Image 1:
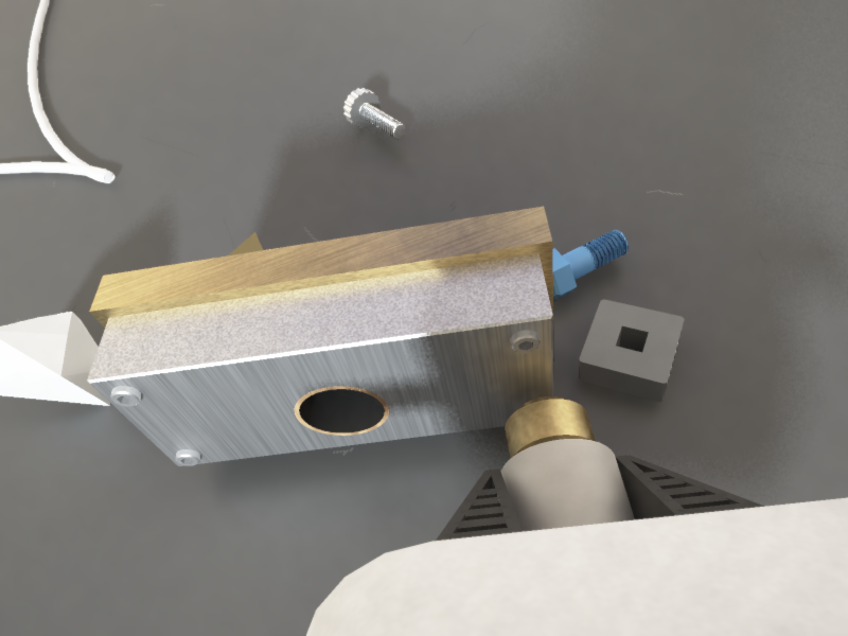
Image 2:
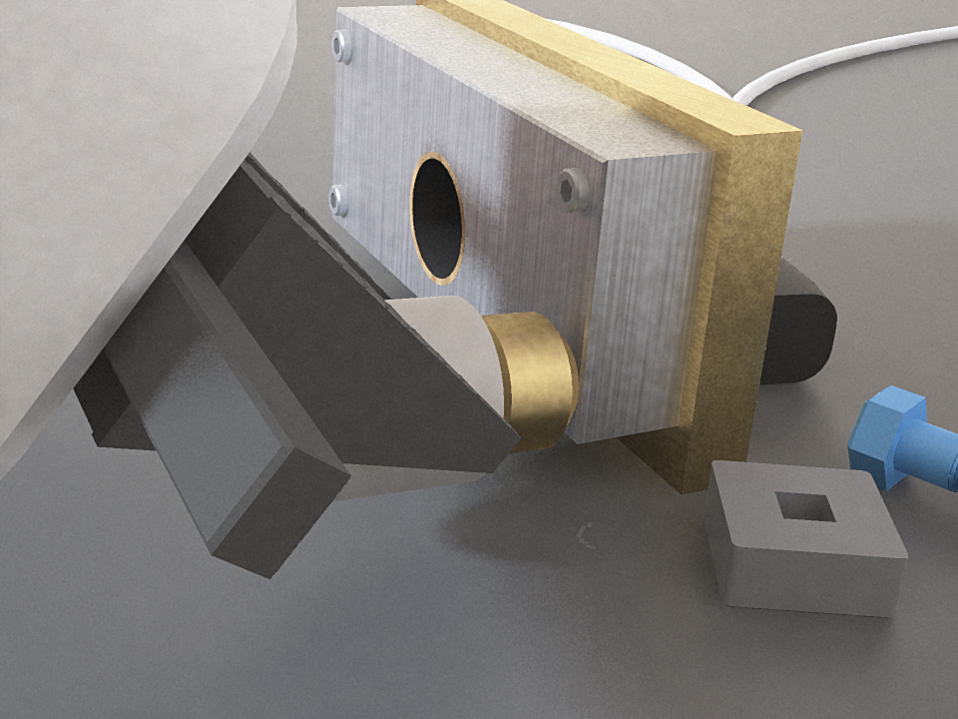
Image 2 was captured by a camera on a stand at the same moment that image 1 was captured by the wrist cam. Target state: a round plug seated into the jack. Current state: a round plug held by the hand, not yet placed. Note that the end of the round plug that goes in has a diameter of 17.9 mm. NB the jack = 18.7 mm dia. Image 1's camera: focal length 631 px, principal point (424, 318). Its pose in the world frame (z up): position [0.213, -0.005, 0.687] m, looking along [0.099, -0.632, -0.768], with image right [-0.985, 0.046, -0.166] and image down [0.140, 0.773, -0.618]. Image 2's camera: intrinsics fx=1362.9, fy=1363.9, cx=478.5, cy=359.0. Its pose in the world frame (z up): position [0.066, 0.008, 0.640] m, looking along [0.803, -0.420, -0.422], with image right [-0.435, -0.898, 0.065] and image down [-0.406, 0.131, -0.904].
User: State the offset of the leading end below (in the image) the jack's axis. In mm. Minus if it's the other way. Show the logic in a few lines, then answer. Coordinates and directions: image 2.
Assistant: Leading end at (552, 378), jack at (436, 218)
Gap along the axis ≈ 2.6 mm
Pushed straight in, it lands at (570, 375)
Its miss has a component of 171.1 px down in the image
Scale that way ≈ 7.01 px/mm
Offset = 171.1 / 7.01 = 24.4 mm
So: 24.4
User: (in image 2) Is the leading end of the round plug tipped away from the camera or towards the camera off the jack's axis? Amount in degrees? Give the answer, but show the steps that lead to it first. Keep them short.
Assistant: If it were straight, the round plug would be seen about 62° from end-on
It's seen about 59° from end-on
Its tail end leans 62 - 59 = 3° towards the camera, so its leading end points away from the camera
So: 3 degrees away
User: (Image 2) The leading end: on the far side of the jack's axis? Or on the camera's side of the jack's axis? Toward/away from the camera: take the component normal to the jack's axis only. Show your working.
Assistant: Image 2: leading end at (552, 378), jack at (436, 218)
Image 1: leading end at (543, 413), jack at (342, 412)
Let g be the gap along the axis, d the offset away from image 2's camera, and s the offset downward in image 2
s ≈ 24.4 mm
In image 2 it looks -13.0 mm out along the axis: 0.92 g + 0.4 d - 0.03 s = -13.0
In image 1 it looks 43.7 mm across the axis (right is positive): -0.75 d + 0.66 s = 43.7
Solving: g = 2.7 mm, d = -36.8 mm
So: Camera's side
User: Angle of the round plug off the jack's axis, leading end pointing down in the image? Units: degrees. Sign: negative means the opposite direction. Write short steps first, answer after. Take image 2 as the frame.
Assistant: Leading end at (552, 378)
10 mm back along its center line: (485, 385)
If it were straight, that would be at (483, 389)
The difference has a component of 3.6 px up in the image
At about 7.86 px/mm, that's 3.6 / 7.86 = 0.5 mm
Its tail end leans asin(0.5 / 10) = 3° that way, so its leading end points down in the image
So: 3
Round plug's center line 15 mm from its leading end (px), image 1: (558, 474)
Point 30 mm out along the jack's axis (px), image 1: (336, 549)
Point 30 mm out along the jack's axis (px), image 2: (248, 237)
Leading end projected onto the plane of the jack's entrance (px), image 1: (541, 402)
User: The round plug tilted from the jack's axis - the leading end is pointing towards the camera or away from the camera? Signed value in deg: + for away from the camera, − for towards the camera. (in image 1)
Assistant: 4
